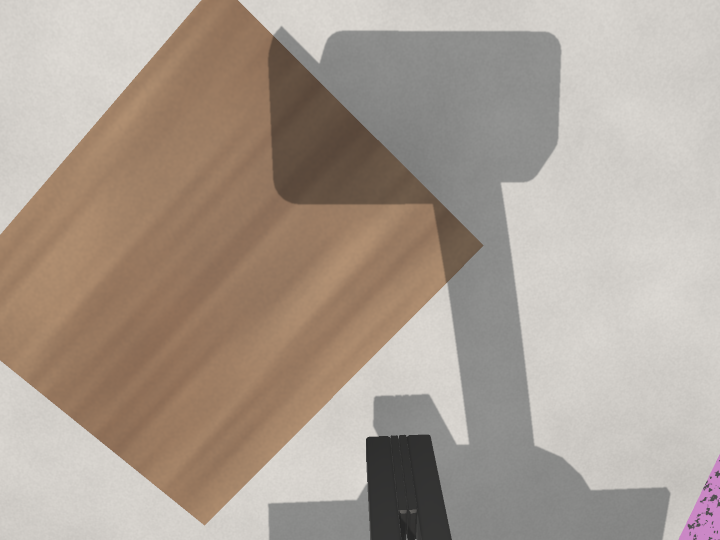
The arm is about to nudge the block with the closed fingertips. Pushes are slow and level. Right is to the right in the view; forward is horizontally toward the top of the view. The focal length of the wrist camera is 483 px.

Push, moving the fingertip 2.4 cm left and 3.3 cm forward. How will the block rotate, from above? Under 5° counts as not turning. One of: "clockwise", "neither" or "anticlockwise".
neither

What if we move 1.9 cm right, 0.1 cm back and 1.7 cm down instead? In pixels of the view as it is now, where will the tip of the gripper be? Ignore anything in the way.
(458, 418)
